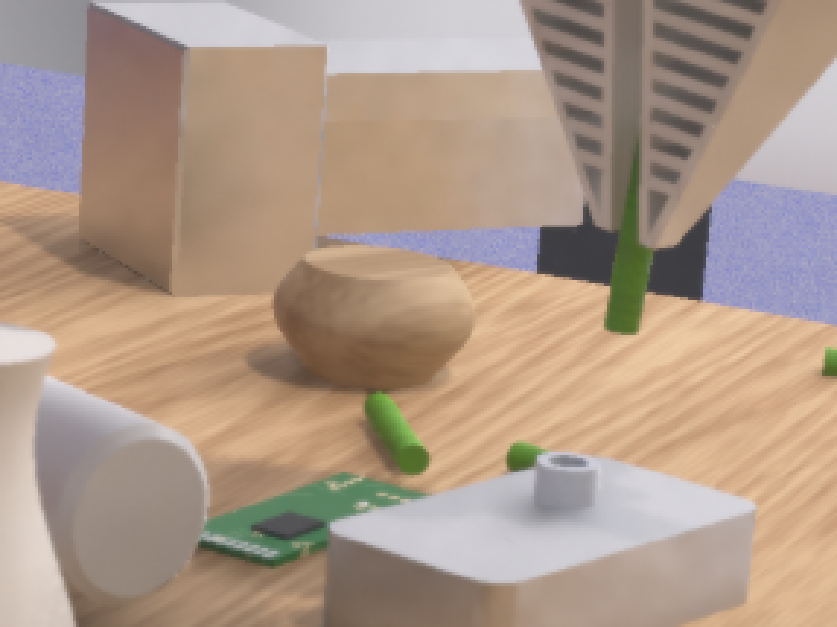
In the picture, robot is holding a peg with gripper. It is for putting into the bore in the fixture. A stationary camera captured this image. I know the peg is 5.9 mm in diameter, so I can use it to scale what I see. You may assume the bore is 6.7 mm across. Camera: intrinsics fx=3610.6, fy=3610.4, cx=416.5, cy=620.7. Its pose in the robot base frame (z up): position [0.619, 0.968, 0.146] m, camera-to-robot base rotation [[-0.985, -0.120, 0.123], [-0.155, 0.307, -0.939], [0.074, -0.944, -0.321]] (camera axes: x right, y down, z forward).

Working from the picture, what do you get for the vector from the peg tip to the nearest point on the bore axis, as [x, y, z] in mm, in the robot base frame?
[6.1, 4.7, 0.0]
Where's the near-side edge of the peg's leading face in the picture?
(620, 334)
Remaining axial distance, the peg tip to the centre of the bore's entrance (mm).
22 mm
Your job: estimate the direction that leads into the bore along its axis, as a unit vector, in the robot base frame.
[0.00, 0.00, -1.00]
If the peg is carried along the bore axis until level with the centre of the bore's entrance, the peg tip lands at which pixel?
(608, 458)
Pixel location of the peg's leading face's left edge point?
(602, 326)
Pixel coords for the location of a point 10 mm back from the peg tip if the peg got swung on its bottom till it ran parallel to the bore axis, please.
(626, 269)
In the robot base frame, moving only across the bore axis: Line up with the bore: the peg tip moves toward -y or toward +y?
+y
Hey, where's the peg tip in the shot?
(620, 329)
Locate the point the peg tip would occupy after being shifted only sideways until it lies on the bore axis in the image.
(580, 331)
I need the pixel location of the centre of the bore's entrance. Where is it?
(568, 461)
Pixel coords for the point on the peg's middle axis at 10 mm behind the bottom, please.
(631, 270)
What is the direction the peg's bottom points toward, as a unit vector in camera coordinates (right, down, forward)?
[-0.15, 0.91, 0.38]
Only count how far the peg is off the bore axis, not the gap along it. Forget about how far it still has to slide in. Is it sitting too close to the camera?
No
